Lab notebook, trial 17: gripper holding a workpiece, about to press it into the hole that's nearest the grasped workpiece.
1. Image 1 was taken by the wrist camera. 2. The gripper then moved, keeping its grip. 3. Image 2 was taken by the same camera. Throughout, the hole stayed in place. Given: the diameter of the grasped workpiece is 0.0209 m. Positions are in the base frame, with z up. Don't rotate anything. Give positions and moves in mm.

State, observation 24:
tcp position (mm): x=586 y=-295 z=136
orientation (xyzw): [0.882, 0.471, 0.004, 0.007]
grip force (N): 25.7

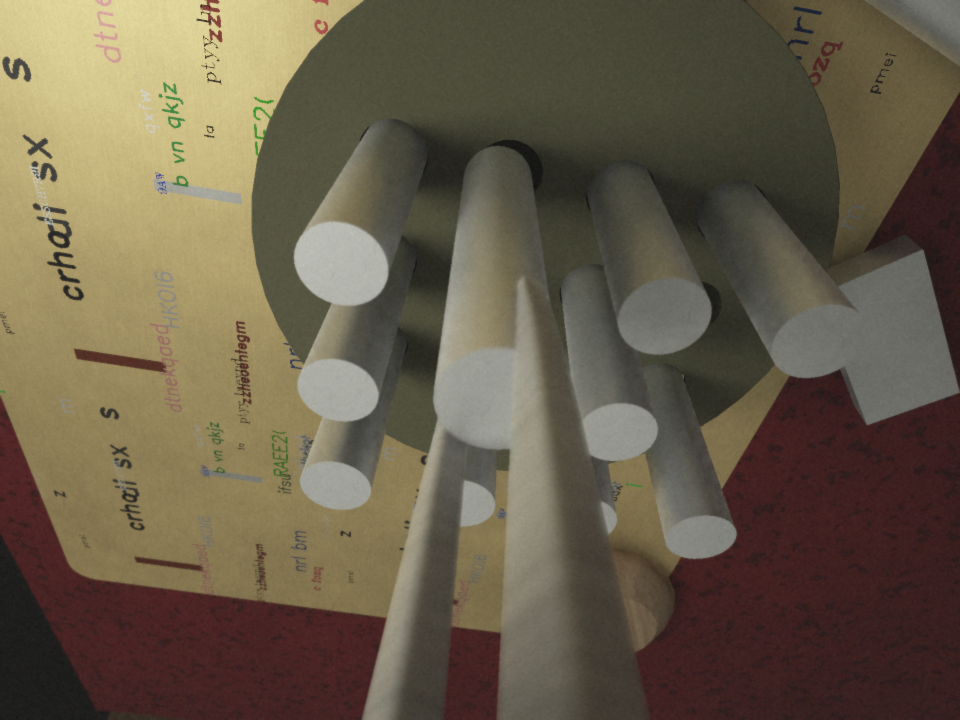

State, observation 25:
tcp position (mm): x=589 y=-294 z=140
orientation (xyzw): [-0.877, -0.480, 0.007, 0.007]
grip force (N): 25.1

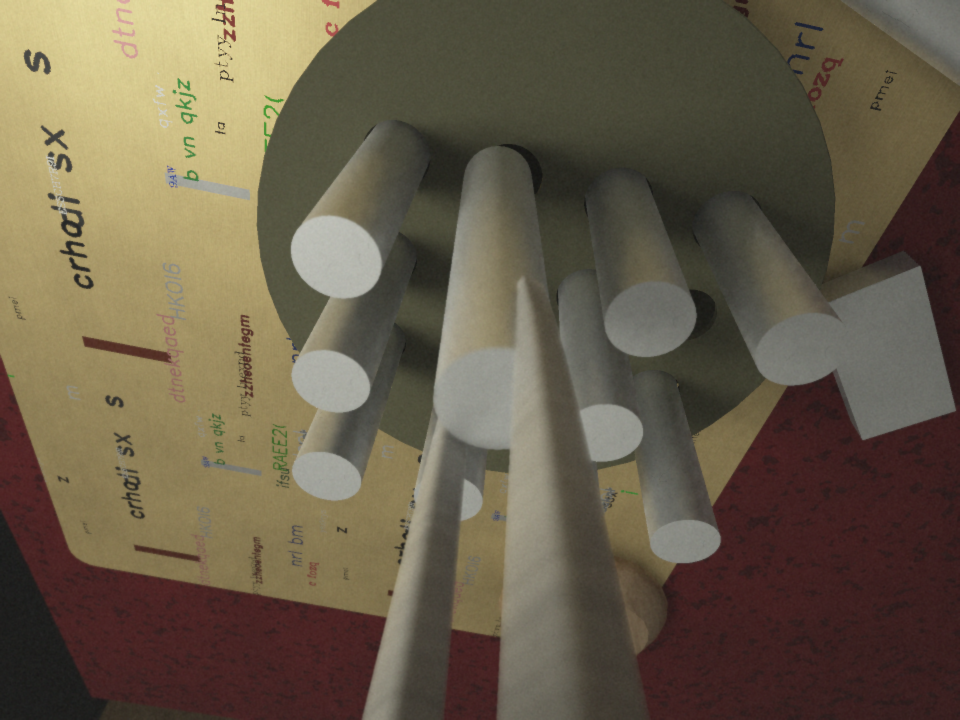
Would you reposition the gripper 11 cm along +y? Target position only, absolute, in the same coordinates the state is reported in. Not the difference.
x=589 y=-184 z=140
